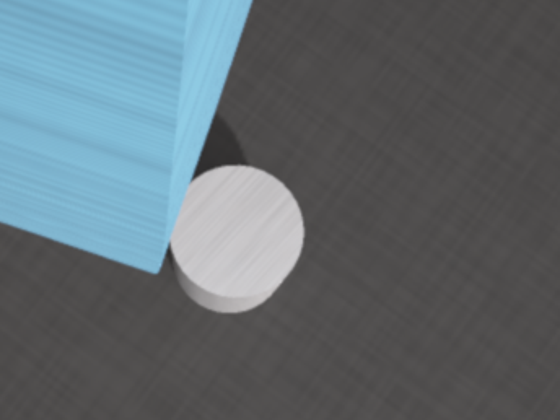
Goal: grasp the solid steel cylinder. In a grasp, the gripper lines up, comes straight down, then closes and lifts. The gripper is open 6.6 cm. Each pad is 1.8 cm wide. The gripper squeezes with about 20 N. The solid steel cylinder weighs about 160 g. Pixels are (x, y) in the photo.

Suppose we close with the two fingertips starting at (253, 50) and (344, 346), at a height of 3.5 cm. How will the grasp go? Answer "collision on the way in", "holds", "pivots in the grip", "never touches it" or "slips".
never touches it
